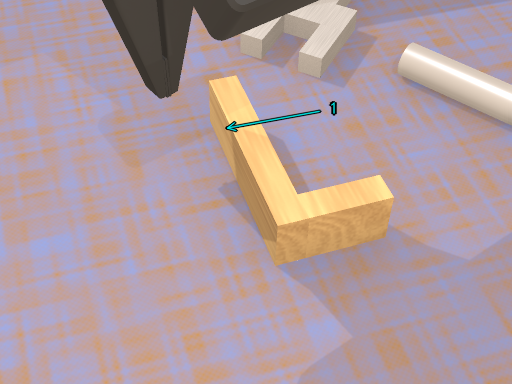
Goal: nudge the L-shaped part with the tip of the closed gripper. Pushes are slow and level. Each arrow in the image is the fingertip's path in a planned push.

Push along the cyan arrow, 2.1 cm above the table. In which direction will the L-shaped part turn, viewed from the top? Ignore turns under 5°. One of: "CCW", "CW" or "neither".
CCW
